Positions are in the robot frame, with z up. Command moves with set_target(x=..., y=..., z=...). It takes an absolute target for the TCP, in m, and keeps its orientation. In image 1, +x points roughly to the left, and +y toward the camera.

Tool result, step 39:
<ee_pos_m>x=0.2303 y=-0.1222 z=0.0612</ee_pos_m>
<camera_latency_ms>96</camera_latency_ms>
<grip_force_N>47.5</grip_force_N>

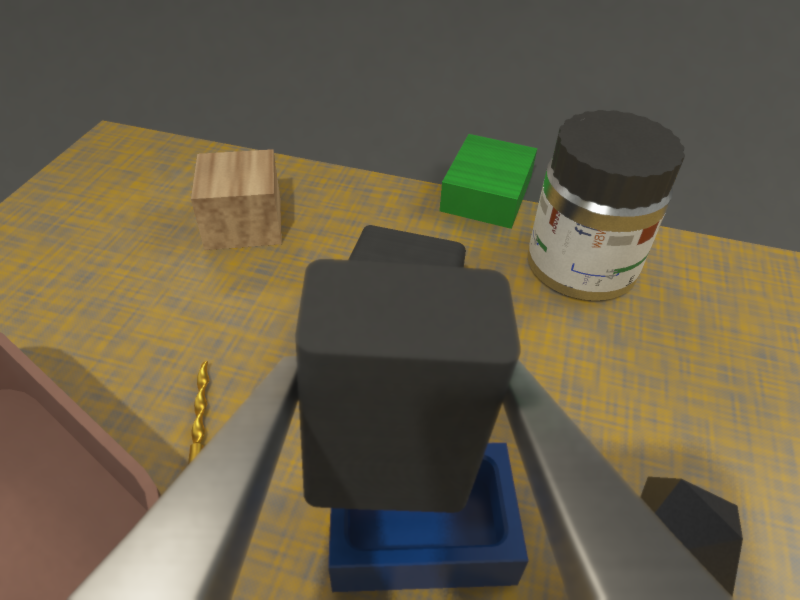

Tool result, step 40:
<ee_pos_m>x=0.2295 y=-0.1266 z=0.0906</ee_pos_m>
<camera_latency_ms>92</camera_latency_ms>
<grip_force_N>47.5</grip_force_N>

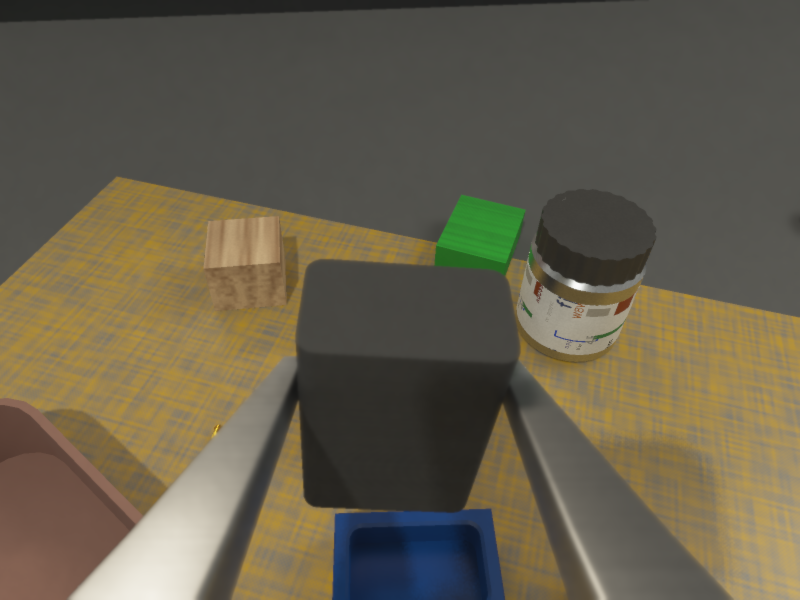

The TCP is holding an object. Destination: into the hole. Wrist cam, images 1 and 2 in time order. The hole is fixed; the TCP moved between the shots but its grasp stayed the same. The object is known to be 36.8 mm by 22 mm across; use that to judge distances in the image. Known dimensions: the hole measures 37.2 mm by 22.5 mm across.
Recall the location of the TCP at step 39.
x=0.2303 y=-0.1222 z=0.0612
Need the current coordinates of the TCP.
x=0.2295 y=-0.1266 z=0.0906
